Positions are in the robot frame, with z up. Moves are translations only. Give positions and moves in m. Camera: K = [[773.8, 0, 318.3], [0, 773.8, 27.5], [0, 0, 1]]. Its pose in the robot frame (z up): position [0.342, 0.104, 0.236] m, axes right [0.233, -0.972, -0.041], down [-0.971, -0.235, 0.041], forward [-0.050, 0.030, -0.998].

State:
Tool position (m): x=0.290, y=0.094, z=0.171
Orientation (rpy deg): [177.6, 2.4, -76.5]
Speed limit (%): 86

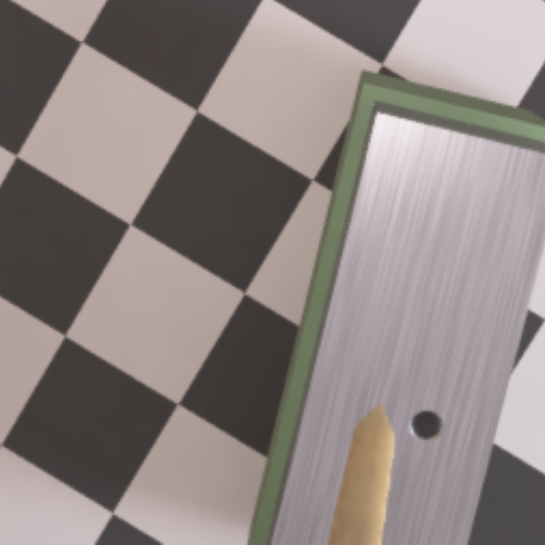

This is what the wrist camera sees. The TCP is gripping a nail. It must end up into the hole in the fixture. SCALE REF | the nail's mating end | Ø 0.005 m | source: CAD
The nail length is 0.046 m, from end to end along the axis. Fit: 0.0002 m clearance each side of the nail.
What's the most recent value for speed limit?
86%
